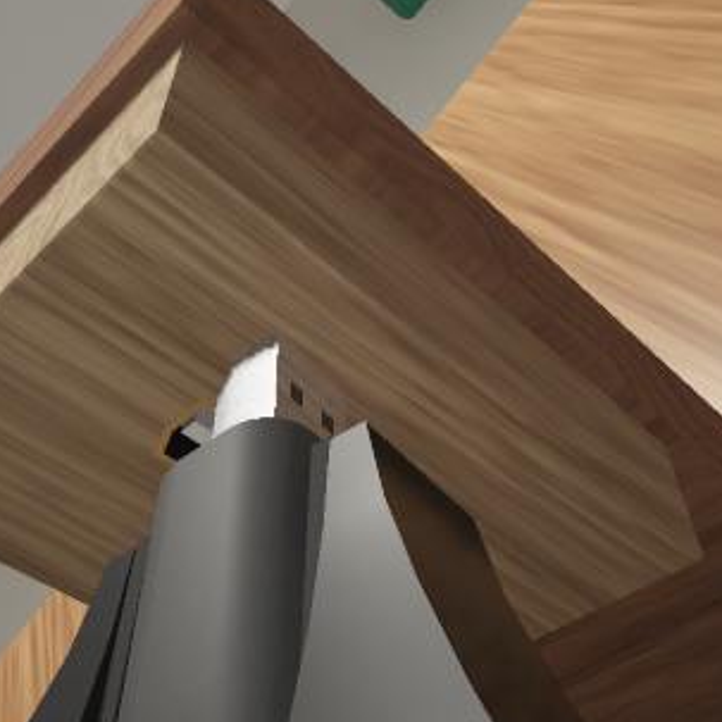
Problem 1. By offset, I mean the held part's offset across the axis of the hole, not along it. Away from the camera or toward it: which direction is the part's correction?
Away from the camera.
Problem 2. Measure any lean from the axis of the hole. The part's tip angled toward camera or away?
away
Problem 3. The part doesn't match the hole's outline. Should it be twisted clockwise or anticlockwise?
anticlockwise
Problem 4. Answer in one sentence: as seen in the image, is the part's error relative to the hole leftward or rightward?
Its error is rightward.
